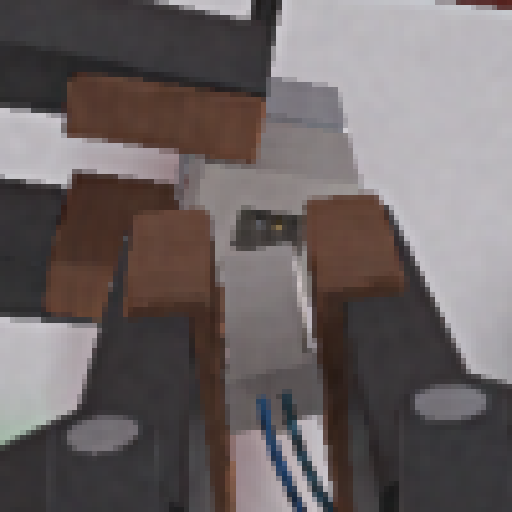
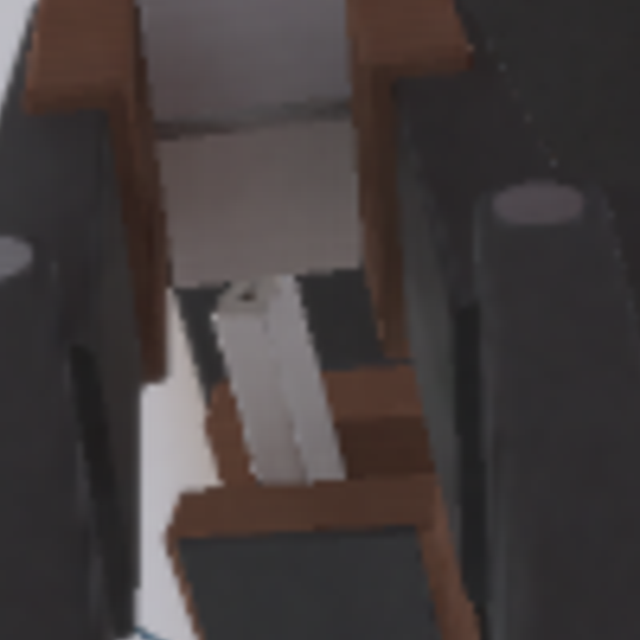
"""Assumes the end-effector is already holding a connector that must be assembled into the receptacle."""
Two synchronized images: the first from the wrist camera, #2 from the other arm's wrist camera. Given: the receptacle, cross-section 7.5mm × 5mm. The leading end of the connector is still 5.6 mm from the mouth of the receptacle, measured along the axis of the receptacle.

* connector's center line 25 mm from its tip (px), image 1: [272, 380]
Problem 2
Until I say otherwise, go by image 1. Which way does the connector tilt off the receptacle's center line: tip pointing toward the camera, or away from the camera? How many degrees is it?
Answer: away, 8°
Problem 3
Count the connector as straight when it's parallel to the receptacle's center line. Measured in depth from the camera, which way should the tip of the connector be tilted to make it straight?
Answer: Toward the camera
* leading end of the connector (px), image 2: [252, 289]
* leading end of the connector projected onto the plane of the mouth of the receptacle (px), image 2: [245, 227]
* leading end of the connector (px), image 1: [262, 268]
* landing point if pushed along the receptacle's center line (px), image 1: [258, 240]
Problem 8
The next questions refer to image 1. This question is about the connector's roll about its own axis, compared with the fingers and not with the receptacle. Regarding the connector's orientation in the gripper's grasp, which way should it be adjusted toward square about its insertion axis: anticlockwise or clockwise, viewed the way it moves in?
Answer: Clockwise
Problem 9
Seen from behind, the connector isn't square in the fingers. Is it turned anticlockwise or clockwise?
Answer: anticlockwise
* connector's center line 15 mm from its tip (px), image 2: [293, 443]
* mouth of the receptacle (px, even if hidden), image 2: [259, 219]
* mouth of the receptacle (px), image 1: [270, 232]
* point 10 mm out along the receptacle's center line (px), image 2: [269, 326]
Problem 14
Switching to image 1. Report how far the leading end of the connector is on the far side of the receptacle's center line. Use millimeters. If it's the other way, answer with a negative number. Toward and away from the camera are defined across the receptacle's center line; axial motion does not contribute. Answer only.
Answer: 0.7
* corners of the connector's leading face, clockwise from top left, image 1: [222, 256], [291, 240], [301, 280], [233, 296]
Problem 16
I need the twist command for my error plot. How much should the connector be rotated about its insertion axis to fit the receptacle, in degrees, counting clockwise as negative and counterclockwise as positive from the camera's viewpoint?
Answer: -25°
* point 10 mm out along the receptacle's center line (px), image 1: [277, 283]
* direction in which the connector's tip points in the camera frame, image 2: [-0.22, -0.85, -0.47]
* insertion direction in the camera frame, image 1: [-0.06, -0.58, 0.81]
